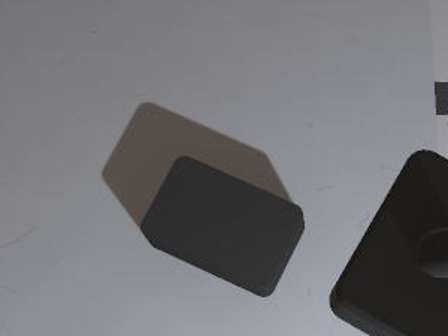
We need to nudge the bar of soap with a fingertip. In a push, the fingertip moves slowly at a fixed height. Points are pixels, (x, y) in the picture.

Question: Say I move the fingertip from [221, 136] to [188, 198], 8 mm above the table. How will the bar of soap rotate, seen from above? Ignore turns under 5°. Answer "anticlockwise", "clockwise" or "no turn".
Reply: anticlockwise
